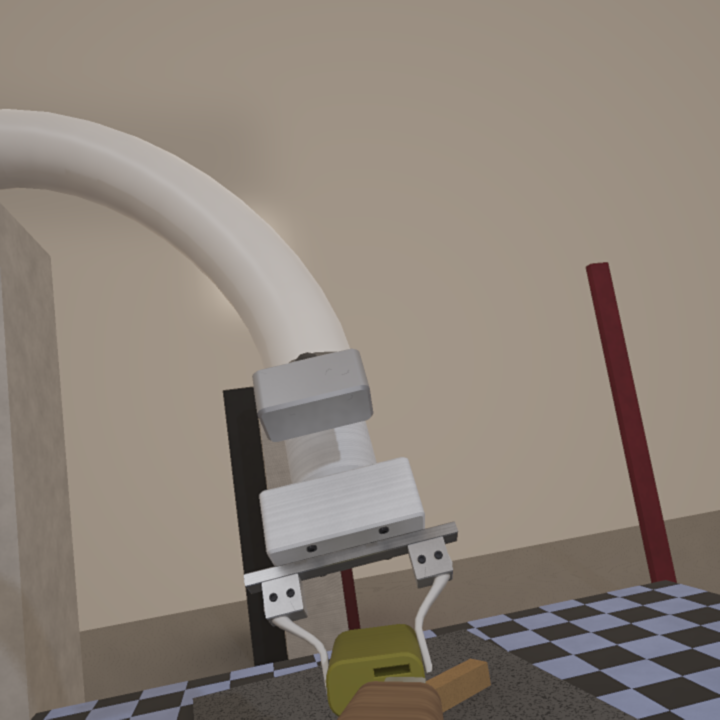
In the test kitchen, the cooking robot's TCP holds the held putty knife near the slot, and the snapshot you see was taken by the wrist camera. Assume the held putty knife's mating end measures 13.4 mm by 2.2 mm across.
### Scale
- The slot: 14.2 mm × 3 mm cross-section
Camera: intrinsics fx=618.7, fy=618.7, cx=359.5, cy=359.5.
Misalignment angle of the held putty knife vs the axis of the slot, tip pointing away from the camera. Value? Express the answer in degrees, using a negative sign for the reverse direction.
13

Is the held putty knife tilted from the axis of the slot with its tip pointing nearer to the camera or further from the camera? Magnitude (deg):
13 deg further

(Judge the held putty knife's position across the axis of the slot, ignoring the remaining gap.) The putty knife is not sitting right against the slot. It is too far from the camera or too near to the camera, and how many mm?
Too near to the camera, by 7 mm.

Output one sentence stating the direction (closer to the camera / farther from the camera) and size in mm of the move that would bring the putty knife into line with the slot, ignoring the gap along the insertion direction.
Move it 7 mm farther from the camera.

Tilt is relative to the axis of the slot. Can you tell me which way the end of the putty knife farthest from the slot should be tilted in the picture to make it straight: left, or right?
Right

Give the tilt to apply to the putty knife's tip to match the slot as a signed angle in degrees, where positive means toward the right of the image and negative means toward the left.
-3°

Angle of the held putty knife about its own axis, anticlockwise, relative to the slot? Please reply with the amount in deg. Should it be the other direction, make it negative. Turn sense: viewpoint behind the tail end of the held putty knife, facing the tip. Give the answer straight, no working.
-7

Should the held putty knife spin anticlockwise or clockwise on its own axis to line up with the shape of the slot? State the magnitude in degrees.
7 deg anticlockwise
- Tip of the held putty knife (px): (406, 678)
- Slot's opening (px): (391, 671)
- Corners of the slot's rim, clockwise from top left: (373, 669), (409, 664), (410, 672), (374, 677)
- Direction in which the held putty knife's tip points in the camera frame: [0.10, 0.35, 0.93]
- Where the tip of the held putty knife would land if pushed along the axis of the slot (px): (403, 651)
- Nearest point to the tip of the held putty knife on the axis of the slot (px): (393, 701)
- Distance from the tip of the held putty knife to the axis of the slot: 9 mm
